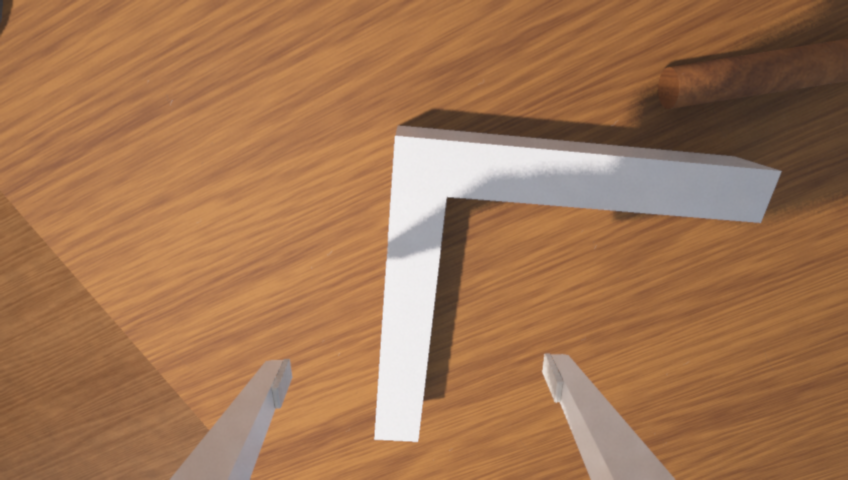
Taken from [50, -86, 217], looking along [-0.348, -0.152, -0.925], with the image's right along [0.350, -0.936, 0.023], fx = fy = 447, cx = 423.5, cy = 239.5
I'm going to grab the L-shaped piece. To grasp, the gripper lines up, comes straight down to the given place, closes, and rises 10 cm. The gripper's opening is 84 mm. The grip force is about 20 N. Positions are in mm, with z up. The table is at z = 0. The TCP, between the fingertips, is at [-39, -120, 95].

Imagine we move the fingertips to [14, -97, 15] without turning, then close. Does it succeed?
No.
